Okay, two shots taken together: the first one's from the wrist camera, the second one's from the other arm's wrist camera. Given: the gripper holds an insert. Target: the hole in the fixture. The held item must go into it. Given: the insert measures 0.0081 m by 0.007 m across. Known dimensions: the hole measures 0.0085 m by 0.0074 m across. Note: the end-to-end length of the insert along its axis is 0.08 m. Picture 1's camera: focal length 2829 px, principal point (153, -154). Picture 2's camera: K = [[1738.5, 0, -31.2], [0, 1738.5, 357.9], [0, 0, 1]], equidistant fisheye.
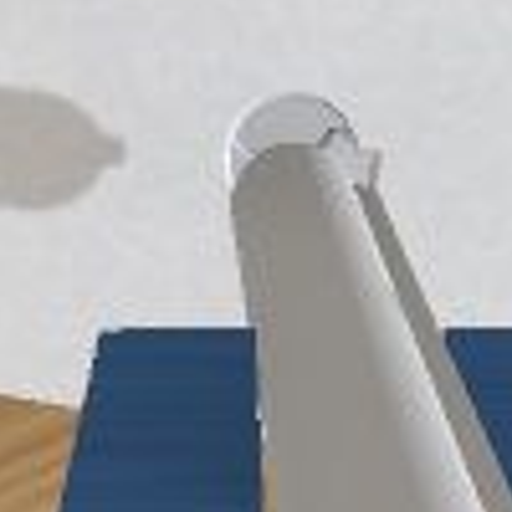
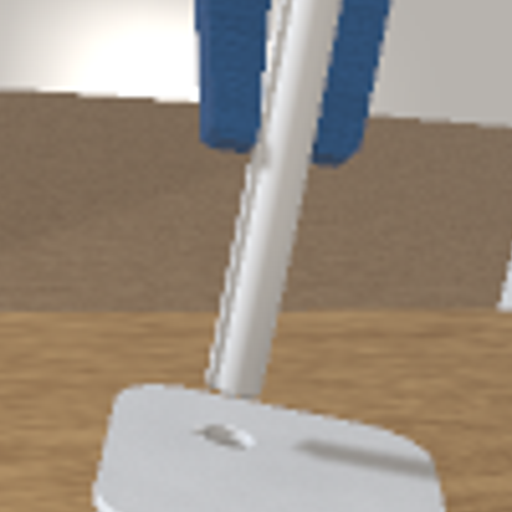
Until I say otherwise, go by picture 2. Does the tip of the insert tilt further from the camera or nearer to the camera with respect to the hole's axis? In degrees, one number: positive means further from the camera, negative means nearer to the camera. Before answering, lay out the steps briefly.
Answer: If it were straight, the insert would be seen about 70° from end-on
It's seen about 70° from end-on
Its back end leans 70 - 70 = 0°
Final answer: 0

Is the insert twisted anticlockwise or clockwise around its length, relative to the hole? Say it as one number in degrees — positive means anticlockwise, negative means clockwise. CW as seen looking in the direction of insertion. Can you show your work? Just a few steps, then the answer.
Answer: Across its tip, its midline runs from (213, 387) to (260, 393)
Matched to the hole, that would run from (213, 385) to (261, 394)
So it's rolled about 10° anticlockwise
Final answer: 10

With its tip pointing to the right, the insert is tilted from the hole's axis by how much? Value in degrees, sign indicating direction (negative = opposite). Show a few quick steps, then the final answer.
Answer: Tip at (237, 390)
50 mm back along its center line: (304, 57)
If it were straight, that would be at (308, 58)
The difference has a component of 4.0 px to the left
At about 7.21 px/mm, that's 4.0 / 7.21 = 0.6 mm
Its back end leans asin(0.6 / 50) = 1° that way, so its tip points to the right
Final answer: 1

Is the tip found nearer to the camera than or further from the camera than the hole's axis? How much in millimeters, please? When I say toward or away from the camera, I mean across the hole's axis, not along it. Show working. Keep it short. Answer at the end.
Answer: Tip at (237, 390), hole at (227, 436)
Gap along the axis ≈ 6.9 mm
Pushed straight in, it lands at (227, 433)
Its miss has a component of 3.2 px further from the camera
Scale that way ≈ 2.46 px/mm
Offset = 3.2 / 2.46 = 1.3 mm
Final answer: Further, 1.3 mm
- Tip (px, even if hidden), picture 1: (292, 203)
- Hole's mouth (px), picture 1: (292, 159)
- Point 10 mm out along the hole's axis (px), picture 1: (298, 190)
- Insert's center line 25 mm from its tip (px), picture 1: (318, 299)
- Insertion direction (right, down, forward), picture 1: [0.01, -0.06, 1.00]
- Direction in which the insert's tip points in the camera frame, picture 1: [0.00, -0.06, 1.00]
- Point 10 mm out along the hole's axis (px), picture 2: (241, 373)
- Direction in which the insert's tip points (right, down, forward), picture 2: [-0.14, 0.92, 0.35]
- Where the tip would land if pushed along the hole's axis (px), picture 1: (288, 181)

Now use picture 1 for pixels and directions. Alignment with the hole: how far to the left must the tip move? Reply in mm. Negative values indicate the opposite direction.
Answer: -0.2
